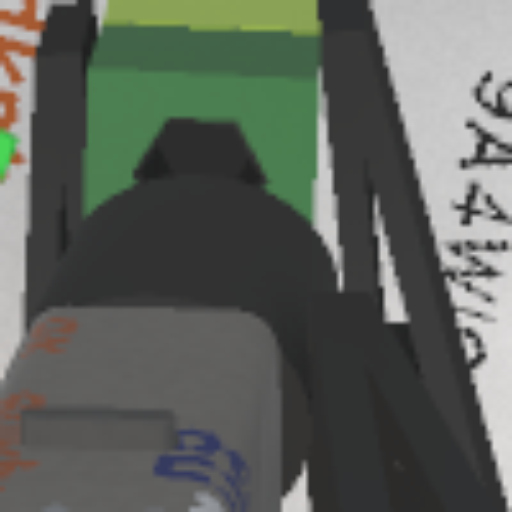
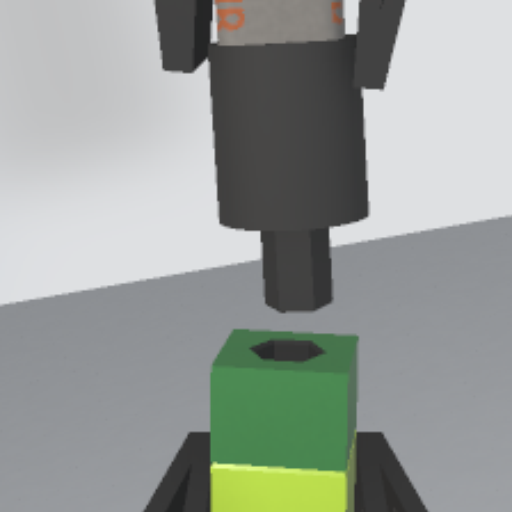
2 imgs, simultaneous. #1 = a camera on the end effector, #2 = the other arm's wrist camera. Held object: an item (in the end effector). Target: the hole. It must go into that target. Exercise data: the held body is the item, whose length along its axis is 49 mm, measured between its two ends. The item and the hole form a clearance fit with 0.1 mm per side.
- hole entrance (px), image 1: [200, 177]
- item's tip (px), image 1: [217, 230]
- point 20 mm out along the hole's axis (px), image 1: [181, 304]
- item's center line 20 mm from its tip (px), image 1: [171, 368]
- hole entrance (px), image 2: [287, 350]
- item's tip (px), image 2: [299, 304]
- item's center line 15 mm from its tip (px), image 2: [290, 155]
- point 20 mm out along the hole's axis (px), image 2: [290, 154]
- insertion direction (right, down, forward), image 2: [-0.01, 0.99, 0.10]
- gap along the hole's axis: 5 mm
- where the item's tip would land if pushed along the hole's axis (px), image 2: [298, 354]
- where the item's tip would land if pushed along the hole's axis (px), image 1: [221, 200]
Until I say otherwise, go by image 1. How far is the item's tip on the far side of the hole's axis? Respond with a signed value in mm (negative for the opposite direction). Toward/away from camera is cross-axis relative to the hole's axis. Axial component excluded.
1
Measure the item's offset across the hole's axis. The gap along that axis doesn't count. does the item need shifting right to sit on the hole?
no
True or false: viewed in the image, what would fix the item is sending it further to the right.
False
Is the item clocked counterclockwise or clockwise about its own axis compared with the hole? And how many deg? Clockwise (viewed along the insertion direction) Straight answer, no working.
counterclockwise, 3°
